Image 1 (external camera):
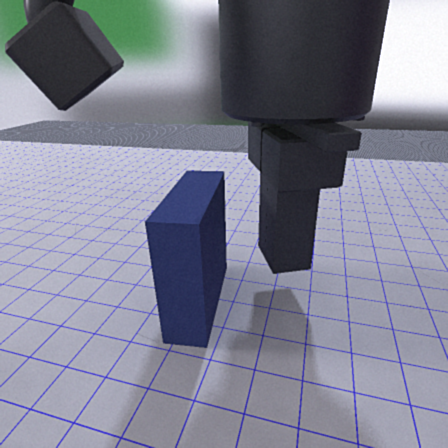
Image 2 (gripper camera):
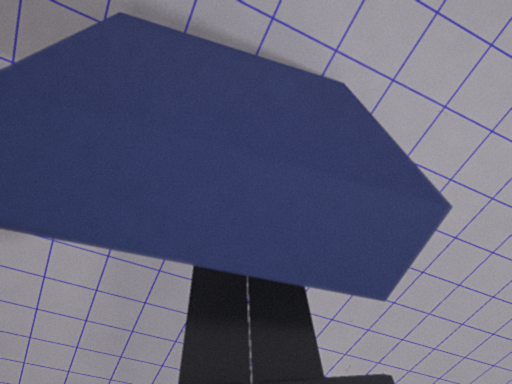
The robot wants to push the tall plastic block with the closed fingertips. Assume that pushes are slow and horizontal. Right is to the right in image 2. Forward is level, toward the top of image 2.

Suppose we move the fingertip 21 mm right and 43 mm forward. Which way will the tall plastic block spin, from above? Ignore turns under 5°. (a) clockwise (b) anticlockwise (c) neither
b

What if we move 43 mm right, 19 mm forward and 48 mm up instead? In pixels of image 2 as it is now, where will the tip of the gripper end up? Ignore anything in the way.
[503, 351]
